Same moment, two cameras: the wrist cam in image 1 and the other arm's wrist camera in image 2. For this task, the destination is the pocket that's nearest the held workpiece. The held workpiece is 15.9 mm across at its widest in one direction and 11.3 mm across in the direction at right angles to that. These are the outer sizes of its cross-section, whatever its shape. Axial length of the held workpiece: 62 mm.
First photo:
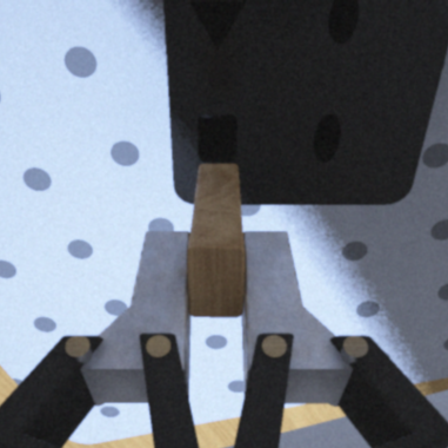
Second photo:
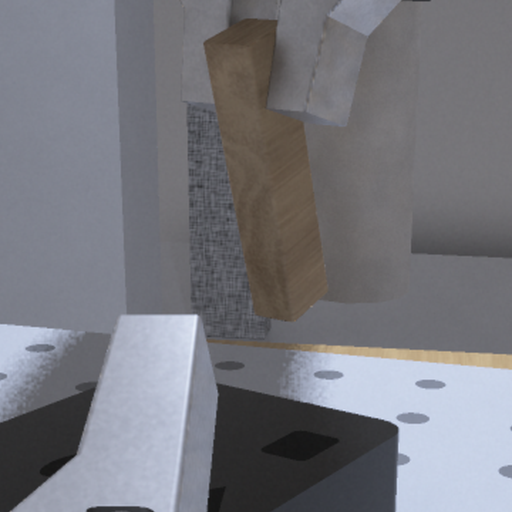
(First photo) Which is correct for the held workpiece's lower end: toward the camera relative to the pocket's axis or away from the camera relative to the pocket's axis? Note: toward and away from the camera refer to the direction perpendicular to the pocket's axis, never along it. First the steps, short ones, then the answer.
The first photo: tip at (218, 190), pocket at (217, 139)
The second photo: tip at (291, 302), pocket at (300, 445)
Let g be the gap along the axis, d the offset away from the first photo's camera, and s the offset to the right in the first photo
s ≈ 0.2 mm
In the first photo it looks 14.5 mm out along the axis: 0.5 g + 0.87 d = 14.5
In the second photo it looks 32.4 mm out along the axis: 0.93 g + 0.3 d + 0.19 s = 32.4
Solving: g = 36.1 mm, d = -4.1 mm
Final answer: toward

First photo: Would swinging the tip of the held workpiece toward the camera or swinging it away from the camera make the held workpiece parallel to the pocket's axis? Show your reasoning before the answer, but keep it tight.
Tip at (218, 190)
50 mm back along its center line: (216, 260)
If it were straight, that would be at (218, 315)
The difference has a component of 48.1 px toward the camera
At about 3.24 px/mm, that's 48.1 / 3.24 = 14.8 mm
Its rear end leans asin(14.8 / 50) = 17° that way, so its tip points away from the camera
Final answer: toward

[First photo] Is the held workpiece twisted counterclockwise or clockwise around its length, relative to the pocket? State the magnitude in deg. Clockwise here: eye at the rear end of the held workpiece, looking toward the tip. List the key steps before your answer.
Across its tip, its midline runs from (198, 190) to (237, 190)
Matched to the pocket, that would run from (198, 190) to (237, 190)
So it's rolled about 0°
Final answer: 0 degrees
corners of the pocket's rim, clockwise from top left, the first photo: (197, 114), (237, 114), (236, 161), (198, 161)
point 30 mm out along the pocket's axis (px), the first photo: (217, 190)
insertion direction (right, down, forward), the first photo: [0.00, -0.68, 0.73]
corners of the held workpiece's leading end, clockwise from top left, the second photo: (252, 315), (289, 282), (330, 289), (294, 323)
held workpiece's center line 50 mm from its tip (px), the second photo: (255, 88)
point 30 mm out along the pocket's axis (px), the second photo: (302, 324)
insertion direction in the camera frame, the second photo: [-0.03, 0.94, 0.33]
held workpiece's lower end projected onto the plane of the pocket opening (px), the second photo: (290, 450)
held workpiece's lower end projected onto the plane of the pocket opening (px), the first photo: (218, 127)
